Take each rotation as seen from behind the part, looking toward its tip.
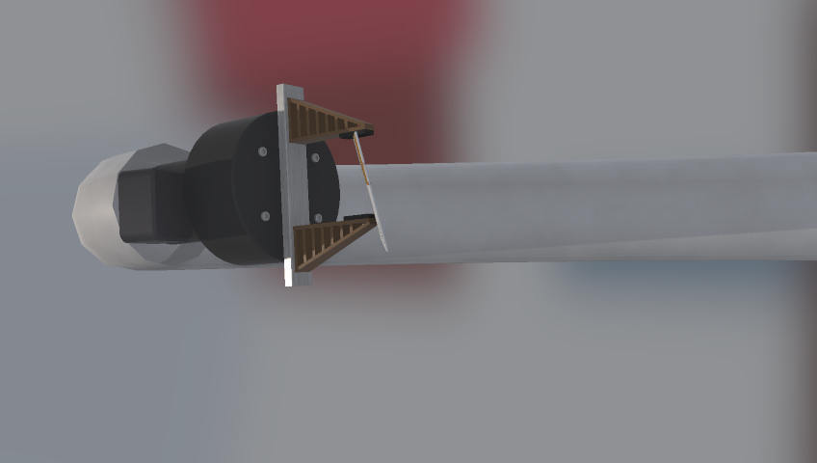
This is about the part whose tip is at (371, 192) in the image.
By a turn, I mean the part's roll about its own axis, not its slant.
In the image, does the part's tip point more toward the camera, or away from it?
toward
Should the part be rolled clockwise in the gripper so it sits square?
no
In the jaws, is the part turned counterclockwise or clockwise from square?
clockwise
